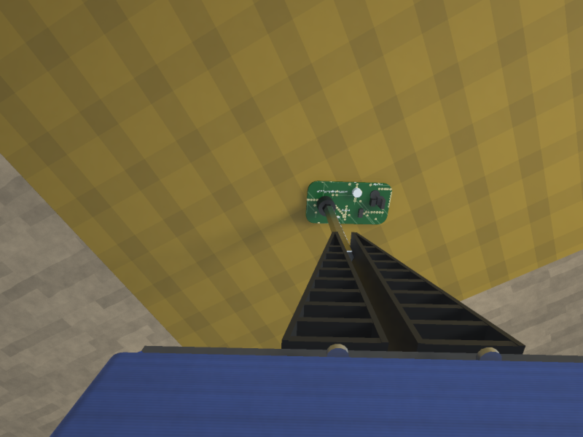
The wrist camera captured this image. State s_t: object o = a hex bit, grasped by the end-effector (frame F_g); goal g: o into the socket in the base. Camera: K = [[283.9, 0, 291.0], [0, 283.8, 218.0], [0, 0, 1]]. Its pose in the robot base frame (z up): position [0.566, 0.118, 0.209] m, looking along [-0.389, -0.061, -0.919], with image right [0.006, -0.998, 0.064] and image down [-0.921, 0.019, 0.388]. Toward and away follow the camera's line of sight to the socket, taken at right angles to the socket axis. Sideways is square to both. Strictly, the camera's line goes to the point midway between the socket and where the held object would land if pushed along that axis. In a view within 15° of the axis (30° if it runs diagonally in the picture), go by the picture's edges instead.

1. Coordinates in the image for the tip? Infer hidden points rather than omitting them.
[328, 209]

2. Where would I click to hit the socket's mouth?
[327, 208]

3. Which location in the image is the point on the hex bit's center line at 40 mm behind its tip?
[336, 228]

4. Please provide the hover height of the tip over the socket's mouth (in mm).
6.0 mm

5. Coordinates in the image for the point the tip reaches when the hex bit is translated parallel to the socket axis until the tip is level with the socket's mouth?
[327, 207]

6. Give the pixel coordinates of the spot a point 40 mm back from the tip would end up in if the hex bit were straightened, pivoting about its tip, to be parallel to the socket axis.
[340, 232]

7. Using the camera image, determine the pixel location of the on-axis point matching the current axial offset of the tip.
[328, 211]

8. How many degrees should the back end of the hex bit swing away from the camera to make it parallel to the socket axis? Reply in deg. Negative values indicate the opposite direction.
5.5

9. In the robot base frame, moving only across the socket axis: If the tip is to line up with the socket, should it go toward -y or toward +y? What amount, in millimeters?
+y, 0.2 mm

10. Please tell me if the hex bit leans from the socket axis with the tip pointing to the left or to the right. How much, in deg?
Right, 1.8°

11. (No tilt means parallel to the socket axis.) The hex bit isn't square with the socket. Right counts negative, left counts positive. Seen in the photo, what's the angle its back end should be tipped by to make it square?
-1.8°

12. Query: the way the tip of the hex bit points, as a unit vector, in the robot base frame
[-0.07, -0.07, -0.99]

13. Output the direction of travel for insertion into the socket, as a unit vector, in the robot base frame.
[0.00, 0.00, -1.00]

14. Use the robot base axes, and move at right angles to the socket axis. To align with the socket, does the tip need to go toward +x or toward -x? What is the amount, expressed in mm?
-x, 1.1 mm
